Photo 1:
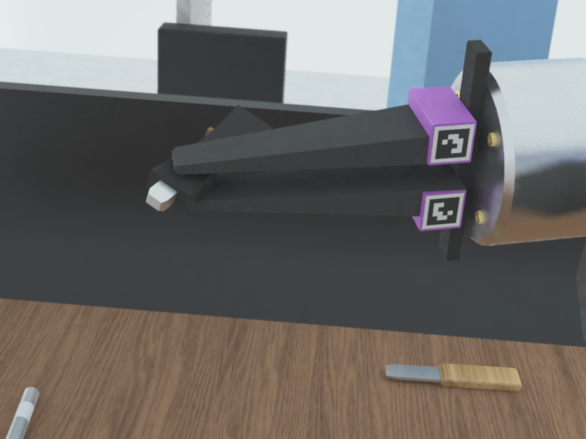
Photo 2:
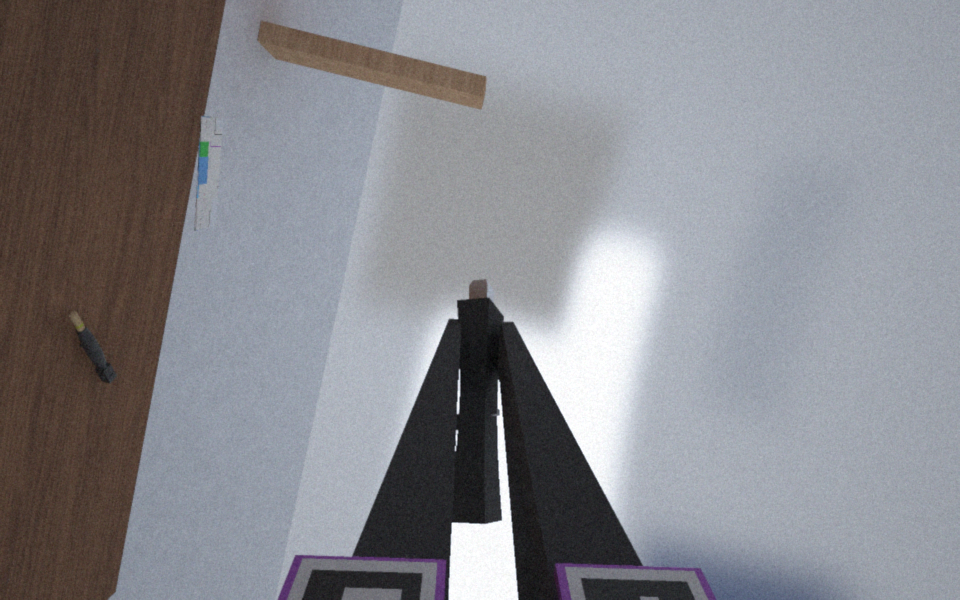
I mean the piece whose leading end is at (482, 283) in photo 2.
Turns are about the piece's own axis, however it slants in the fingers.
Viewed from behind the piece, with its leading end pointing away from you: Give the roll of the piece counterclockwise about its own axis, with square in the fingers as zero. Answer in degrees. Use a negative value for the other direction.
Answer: 20

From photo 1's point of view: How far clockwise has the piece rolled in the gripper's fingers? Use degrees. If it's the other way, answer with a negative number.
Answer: 20

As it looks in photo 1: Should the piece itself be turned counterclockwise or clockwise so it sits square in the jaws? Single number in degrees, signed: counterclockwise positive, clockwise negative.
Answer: 20

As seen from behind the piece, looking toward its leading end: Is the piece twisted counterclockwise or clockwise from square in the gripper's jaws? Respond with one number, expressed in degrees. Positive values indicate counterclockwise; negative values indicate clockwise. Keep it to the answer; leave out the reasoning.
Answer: 20

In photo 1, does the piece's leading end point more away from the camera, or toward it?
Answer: Toward
